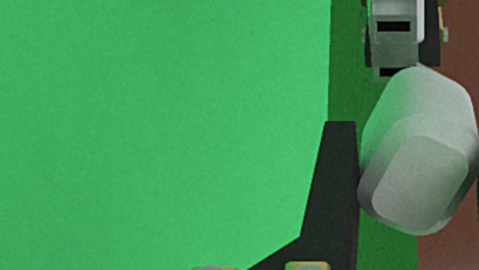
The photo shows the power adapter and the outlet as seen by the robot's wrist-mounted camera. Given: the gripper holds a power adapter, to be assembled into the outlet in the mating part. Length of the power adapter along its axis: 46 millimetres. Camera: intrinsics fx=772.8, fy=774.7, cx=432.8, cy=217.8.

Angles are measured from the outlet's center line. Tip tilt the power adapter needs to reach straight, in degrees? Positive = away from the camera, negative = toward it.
-17°

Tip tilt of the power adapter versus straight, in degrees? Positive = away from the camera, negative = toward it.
+17°

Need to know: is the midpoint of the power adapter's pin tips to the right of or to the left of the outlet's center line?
Right

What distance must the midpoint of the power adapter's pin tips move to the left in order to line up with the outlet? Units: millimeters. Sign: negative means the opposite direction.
+5.0

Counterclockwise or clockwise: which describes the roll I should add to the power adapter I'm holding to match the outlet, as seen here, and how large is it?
Counterclockwise, 28°.

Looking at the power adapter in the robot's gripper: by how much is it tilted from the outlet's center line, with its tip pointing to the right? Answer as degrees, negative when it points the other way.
-1

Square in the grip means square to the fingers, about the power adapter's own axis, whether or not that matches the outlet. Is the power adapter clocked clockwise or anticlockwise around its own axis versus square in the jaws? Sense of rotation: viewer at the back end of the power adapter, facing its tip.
Clockwise

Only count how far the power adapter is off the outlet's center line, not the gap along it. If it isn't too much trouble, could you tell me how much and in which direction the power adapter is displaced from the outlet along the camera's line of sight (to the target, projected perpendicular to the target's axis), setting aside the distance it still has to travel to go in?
9.9 mm away from the camera

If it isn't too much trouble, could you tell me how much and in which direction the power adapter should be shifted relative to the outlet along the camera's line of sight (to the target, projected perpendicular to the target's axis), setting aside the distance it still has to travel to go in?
9.9 mm toward the camera

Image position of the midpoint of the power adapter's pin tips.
x=415, y=92

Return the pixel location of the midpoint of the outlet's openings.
x=394, y=50

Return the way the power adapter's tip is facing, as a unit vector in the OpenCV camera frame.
[-0.04, -0.51, 0.86]

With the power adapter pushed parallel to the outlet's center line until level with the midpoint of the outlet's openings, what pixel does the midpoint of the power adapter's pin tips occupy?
x=415, y=84

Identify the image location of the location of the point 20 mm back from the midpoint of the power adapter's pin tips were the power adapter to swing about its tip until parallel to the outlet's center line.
x=415, y=149
